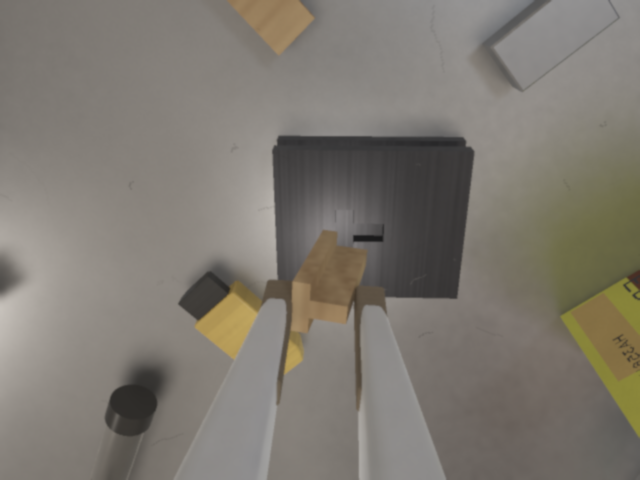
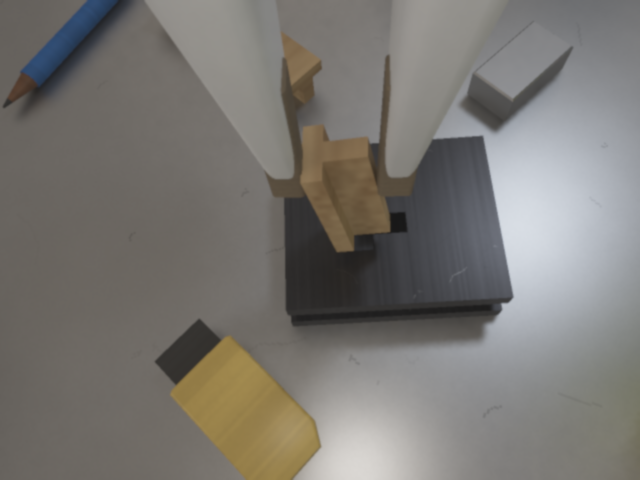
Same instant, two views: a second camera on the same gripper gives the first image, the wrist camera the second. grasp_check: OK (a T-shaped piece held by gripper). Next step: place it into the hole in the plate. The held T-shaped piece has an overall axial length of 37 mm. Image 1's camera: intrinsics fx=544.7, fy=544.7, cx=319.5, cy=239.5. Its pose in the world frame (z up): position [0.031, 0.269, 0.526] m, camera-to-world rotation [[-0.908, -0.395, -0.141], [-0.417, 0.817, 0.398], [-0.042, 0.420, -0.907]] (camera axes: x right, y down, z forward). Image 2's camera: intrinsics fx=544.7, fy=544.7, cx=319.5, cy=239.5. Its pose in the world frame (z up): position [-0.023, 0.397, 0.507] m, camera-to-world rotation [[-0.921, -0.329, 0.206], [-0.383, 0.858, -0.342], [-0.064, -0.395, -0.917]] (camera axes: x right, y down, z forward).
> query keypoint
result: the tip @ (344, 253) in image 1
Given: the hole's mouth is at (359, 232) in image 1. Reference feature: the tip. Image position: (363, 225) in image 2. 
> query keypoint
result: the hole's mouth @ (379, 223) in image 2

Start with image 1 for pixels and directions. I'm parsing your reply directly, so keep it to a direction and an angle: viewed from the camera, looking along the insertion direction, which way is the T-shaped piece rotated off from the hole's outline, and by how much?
clockwise 3.5°

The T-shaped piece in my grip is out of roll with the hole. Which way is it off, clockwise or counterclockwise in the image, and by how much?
Clockwise, by 3.5°.

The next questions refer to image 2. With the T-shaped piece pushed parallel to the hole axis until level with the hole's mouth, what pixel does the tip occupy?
(363, 237)

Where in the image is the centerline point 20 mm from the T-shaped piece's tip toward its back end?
(349, 189)

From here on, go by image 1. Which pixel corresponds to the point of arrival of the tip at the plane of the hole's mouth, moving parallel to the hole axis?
(344, 243)

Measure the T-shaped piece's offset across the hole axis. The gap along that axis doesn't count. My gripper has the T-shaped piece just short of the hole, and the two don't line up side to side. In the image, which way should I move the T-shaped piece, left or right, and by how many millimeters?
Right, 5 mm

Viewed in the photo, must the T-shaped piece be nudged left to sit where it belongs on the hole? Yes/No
No

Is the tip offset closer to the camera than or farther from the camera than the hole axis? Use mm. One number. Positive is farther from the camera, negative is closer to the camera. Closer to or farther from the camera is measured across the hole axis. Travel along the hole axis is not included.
4

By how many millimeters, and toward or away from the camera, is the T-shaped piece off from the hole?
4 mm away from the camera.

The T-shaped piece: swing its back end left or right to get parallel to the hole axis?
right

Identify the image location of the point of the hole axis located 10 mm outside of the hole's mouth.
(360, 246)

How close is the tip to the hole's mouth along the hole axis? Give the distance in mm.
8 mm

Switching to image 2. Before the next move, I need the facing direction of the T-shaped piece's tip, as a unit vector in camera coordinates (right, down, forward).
[0.24, 0.41, 0.88]

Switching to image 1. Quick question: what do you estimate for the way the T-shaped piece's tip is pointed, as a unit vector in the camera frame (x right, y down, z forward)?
[0.21, -0.37, 0.90]

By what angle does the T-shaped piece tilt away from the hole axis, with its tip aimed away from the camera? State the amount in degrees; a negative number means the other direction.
2.8

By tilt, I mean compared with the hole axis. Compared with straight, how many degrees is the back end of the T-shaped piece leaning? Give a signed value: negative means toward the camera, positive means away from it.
-2.8°

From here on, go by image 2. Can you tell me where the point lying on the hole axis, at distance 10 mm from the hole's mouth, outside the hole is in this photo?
(380, 208)

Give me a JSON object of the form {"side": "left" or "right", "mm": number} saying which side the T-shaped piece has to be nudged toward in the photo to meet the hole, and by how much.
{"side": "right", "mm": 4}

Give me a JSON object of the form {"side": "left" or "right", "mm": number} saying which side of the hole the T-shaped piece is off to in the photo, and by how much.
{"side": "left", "mm": 4}
